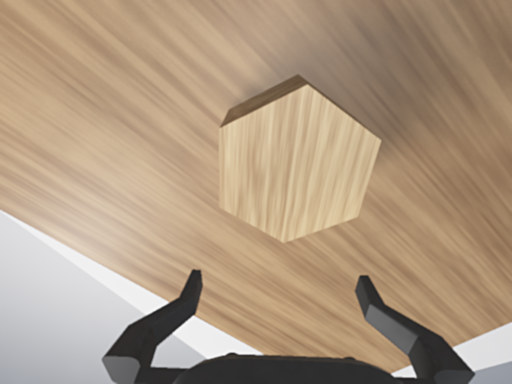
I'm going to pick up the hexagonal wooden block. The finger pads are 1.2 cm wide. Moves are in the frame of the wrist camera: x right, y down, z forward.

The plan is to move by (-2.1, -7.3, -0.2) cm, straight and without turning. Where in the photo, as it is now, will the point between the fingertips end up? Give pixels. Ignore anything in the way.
(235, 129)

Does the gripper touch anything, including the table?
Yes
